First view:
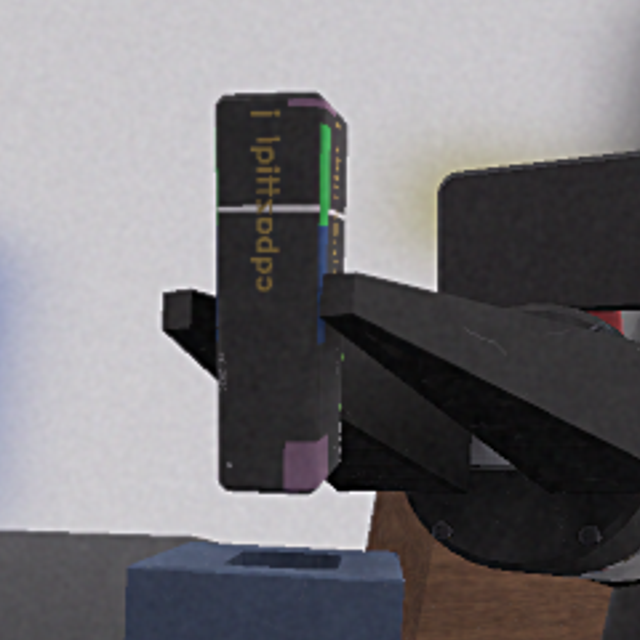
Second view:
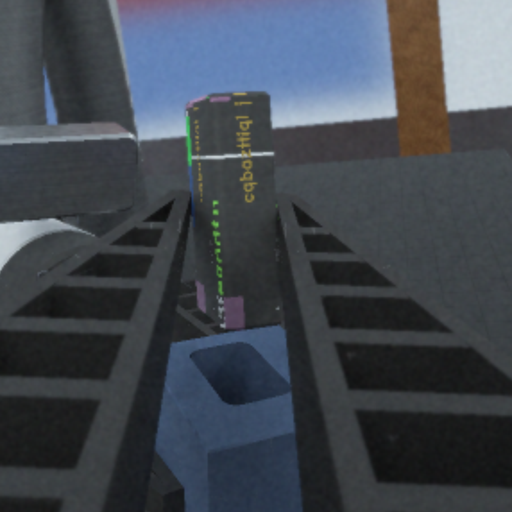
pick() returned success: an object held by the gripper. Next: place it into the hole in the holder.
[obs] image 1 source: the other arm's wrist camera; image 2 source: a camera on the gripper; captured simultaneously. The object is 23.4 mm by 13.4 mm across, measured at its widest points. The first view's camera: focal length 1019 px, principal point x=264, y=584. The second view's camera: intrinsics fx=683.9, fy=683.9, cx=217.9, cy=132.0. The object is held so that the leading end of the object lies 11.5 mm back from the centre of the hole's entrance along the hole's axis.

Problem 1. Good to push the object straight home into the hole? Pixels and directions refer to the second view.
No. Tilt the object's tail end 3.1 deg right and 9.9 deg closer to the camera, pivoting on its leading end. Twist it 5.2 deg counterclockwise, as seen from its tail end. Move the object 1.8 mm closer to the camera. Then slide it straight in.
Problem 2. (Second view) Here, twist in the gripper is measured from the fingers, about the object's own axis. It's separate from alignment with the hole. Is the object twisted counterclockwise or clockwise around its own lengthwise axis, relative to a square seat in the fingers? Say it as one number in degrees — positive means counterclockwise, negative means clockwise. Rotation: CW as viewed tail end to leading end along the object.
17.4
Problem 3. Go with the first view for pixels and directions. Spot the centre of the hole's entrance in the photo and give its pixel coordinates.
x=287, y=559
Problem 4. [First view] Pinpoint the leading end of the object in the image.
x=282, y=478
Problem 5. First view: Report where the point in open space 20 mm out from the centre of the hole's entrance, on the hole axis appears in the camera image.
x=293, y=417
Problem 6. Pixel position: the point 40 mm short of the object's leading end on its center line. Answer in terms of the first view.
x=285, y=169
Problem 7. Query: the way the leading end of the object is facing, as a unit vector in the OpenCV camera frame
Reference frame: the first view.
[0.00, 0.96, 0.29]
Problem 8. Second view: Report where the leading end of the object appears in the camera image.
x=239, y=316
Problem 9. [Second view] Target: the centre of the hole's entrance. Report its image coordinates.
x=238, y=370
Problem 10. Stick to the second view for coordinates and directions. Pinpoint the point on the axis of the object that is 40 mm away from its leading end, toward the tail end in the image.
x=227, y=130
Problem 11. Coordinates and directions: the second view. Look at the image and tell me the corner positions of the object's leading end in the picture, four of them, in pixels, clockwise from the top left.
x=200, y=309, x=248, y=302, x=283, y=324, x=228, y=332
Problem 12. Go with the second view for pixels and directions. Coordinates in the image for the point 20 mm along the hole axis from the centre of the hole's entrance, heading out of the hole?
x=237, y=281
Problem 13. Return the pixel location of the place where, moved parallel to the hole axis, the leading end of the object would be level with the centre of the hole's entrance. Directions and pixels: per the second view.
x=239, y=366
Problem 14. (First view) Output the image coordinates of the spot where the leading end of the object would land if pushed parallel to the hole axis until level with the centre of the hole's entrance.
x=278, y=560
